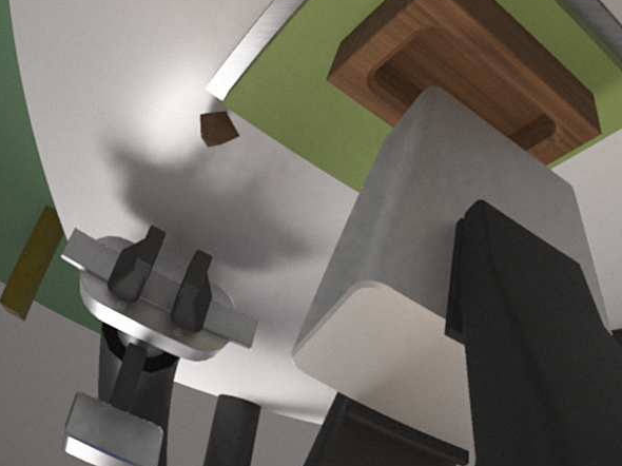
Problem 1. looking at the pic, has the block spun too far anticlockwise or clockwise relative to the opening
anticlockwise
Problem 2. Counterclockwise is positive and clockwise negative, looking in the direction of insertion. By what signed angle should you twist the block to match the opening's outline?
-8°
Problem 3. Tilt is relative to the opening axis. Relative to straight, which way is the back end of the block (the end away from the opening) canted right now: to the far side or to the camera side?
Camera side
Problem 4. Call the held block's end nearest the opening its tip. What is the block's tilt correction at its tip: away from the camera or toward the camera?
The tip needs 22° toward the camera.
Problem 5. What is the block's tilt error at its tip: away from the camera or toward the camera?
The tip is off by 22° away from the camera.
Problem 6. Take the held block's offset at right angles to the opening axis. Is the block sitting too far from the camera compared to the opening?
Yes
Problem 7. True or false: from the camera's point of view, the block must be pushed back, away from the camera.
False
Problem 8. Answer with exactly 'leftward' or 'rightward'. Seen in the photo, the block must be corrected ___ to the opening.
leftward
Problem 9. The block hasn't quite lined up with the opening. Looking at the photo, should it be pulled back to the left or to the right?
It should be pulled back to the left.
